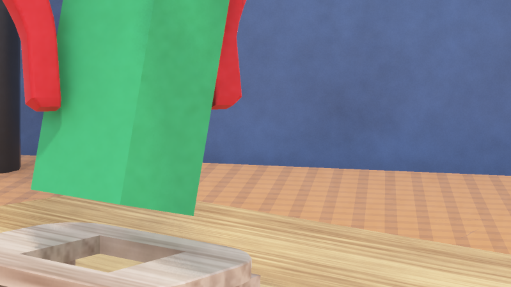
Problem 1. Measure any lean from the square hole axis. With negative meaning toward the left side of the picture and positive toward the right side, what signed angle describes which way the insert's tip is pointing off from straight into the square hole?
-9°
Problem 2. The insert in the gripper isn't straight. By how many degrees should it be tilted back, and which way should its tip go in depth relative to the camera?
10°, tip away from the camera
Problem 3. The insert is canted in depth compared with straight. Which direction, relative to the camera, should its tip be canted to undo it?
Away from the camera
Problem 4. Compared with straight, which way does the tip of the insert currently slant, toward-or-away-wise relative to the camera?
Toward the camera
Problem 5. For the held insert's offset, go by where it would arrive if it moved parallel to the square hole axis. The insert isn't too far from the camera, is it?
No, it isn't.
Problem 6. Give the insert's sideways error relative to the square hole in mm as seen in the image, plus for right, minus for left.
+2 mm
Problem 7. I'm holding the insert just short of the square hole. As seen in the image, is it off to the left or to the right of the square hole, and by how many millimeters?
To the right, 2 mm
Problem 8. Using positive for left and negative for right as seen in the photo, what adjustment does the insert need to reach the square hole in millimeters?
+2 mm
